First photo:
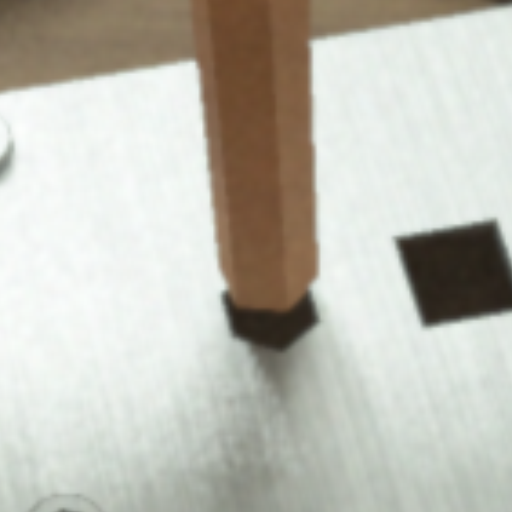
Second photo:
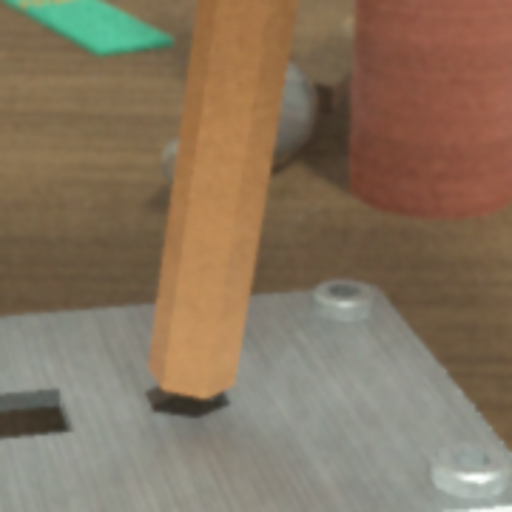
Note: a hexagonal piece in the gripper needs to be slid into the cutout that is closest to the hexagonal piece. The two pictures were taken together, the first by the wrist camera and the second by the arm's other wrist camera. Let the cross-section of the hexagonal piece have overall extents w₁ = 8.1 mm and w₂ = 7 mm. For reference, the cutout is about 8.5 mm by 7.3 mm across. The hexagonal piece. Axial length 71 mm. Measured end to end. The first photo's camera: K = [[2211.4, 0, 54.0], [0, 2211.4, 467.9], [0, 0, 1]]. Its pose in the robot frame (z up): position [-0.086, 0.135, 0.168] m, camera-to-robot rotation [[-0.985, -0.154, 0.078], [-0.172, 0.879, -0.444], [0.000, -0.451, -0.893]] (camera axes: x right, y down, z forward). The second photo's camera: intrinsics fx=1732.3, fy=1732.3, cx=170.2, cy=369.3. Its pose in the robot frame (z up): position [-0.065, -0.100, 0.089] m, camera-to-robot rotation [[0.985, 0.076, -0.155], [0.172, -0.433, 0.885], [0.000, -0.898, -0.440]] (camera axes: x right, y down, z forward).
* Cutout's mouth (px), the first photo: (270, 307)
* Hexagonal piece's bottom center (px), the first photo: (268, 271)
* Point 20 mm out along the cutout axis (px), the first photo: (294, 164)
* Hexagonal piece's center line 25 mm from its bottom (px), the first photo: (253, 61)
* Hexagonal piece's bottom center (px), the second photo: (191, 375)
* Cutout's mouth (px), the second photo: (187, 397)
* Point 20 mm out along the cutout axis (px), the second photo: (188, 195)
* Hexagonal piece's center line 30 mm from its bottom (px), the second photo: (238, 65)
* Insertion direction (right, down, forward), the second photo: [0.00, 0.90, 0.44]
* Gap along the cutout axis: 3 mm
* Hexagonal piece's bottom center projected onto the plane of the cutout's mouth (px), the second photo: (190, 405)
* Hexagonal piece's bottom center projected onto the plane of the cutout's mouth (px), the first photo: (265, 292)
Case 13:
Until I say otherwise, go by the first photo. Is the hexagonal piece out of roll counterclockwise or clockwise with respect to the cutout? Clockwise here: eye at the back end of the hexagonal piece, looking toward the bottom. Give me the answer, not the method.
Counterclockwise
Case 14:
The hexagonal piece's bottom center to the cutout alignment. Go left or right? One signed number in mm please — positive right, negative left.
+1
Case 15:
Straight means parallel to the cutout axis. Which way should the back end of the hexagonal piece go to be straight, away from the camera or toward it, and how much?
Toward the camera, 3 degrees.
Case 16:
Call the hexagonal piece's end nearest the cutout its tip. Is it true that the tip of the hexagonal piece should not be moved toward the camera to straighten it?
Yes
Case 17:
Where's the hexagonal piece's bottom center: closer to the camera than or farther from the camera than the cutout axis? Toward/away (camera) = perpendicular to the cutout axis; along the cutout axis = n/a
Farther
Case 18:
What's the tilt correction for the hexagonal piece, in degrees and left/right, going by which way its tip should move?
8° left
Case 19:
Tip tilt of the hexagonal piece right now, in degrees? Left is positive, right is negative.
-8°
